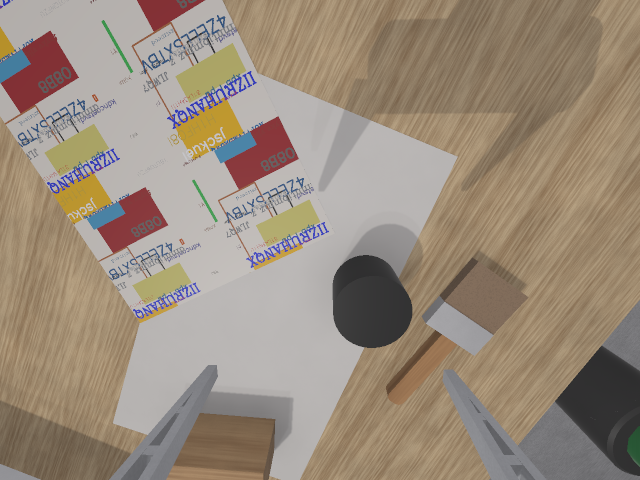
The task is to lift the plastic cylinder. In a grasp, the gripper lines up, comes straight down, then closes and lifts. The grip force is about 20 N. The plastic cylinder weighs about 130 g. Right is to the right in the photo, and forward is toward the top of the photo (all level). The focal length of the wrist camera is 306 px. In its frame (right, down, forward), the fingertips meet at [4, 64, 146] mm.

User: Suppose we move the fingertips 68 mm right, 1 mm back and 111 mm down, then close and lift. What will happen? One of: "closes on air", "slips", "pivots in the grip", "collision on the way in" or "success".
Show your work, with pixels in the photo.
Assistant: Open fingertips: [345, 286] and [477, 287]
Their height above the table: 27 mm
Way in: a finger hits the plastic cylinder at [347, 303].
Answer: collision on the way in

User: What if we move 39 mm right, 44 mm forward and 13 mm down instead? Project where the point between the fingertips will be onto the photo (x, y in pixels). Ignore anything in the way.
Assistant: [410, 276]

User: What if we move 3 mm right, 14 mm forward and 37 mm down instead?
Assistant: [334, 310]

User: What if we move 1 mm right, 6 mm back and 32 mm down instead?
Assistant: [331, 345]

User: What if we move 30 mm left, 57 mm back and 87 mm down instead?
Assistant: [291, 361]

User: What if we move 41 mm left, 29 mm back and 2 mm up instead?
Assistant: [245, 425]

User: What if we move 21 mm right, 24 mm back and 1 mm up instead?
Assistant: [370, 416]

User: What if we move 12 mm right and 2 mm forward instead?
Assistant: [353, 370]

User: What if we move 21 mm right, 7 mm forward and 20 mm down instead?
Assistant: [368, 337]
